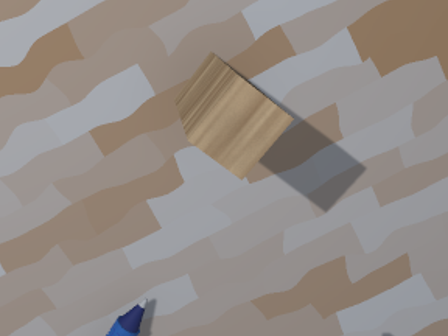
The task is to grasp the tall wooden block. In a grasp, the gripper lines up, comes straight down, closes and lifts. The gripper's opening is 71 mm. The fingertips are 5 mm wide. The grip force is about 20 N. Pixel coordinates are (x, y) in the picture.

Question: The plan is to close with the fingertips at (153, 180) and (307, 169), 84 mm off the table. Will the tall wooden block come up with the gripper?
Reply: No.
